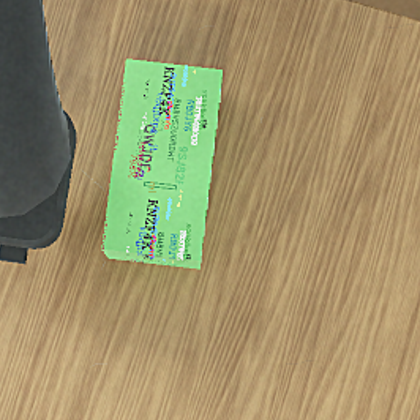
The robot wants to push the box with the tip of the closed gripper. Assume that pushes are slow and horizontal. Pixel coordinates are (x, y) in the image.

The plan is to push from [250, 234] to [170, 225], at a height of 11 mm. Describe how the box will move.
It slides, and turns clockwise by about 20° (seen from above).
